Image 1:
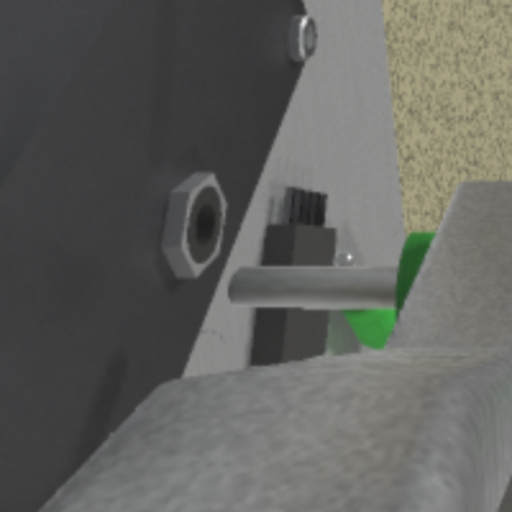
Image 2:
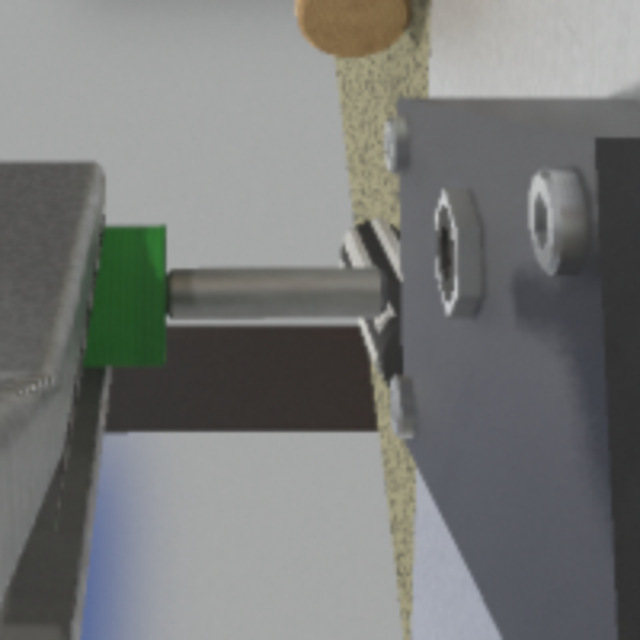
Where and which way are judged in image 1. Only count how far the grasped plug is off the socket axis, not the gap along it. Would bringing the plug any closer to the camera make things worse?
Yes

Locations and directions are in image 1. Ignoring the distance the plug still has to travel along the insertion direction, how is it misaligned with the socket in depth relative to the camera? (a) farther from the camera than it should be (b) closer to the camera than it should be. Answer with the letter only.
b

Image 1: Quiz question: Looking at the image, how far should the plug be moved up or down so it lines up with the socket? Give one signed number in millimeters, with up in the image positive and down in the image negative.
+6.3 mm

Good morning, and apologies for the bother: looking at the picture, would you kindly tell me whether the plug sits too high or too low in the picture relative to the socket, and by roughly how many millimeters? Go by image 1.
Too low, by 6.3 mm

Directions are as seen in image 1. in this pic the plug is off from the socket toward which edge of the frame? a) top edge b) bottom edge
b
